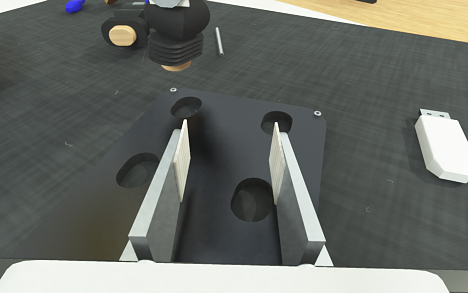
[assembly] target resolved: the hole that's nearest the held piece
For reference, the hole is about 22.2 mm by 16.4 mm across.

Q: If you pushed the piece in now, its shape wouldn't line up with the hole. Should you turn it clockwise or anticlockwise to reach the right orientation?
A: Turn it anticlockwise.
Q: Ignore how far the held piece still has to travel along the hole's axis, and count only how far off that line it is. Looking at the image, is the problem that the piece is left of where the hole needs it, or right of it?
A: It's left of it.
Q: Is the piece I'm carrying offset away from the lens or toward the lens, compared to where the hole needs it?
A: It's offset away from the lens.
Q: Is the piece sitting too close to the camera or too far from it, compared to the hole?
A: Too far
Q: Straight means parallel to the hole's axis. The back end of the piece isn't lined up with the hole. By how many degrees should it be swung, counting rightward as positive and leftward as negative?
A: -12.0°
